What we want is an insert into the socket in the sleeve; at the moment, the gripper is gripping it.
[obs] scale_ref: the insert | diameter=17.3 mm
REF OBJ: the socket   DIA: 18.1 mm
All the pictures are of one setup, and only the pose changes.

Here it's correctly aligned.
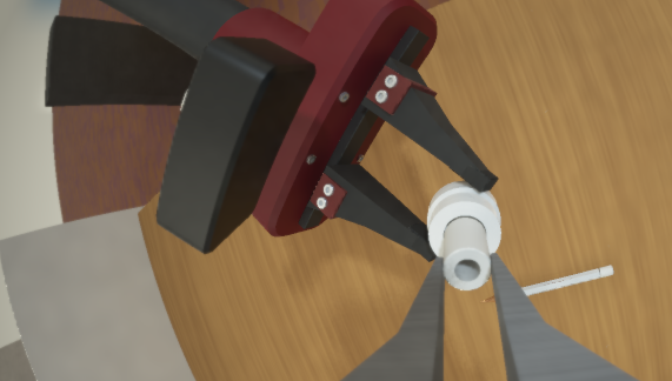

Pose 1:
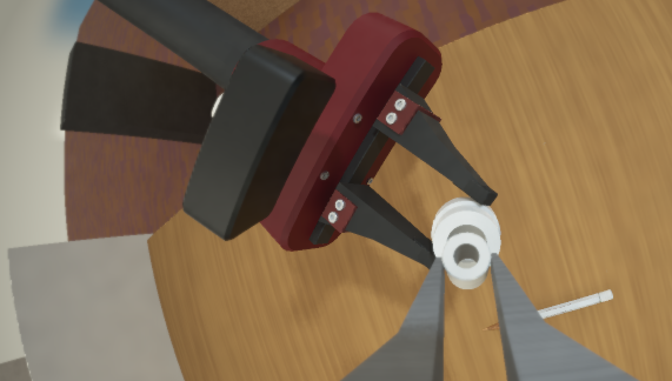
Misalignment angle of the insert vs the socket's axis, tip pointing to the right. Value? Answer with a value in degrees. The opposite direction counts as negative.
0
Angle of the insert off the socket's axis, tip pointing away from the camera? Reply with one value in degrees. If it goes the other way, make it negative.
33
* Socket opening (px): [466, 244]

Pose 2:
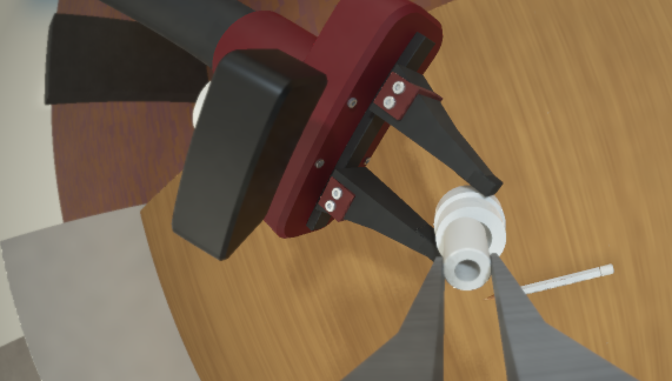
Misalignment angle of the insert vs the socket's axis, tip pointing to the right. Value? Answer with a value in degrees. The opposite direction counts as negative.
0
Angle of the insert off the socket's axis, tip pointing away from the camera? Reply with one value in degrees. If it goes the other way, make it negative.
0
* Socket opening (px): [471, 239]

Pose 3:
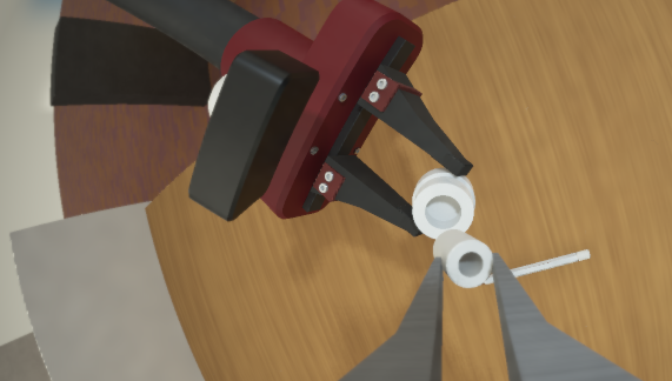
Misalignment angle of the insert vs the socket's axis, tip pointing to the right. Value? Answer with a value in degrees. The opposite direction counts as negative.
-12
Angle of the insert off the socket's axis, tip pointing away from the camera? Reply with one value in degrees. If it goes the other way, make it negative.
17
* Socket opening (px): [443, 212]

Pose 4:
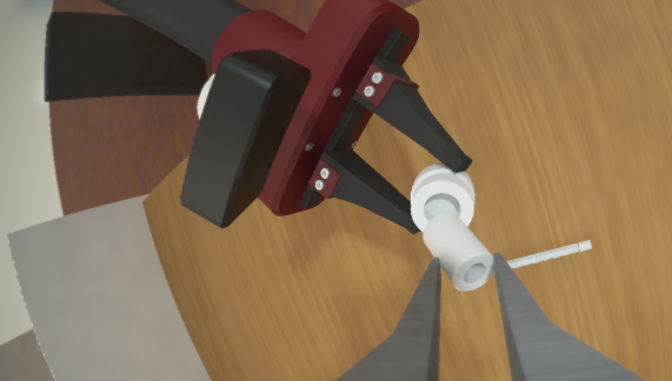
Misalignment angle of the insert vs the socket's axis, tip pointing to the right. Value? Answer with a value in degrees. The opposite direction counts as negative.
-26
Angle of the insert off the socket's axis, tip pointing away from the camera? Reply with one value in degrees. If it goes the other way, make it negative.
-8
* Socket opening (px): [442, 210]

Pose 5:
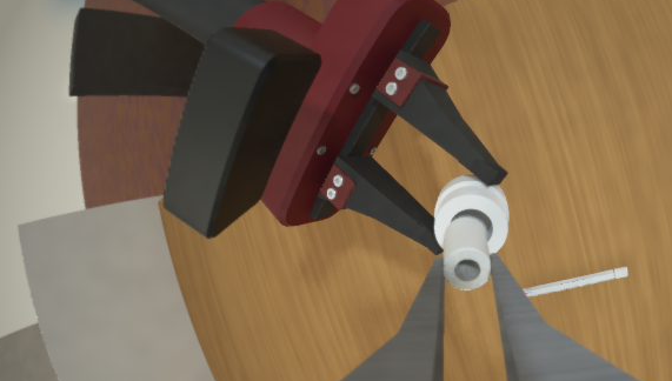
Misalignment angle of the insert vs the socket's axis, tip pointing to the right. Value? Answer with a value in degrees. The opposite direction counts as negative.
-4
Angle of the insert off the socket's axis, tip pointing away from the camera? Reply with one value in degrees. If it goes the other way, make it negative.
0
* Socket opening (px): [471, 229]
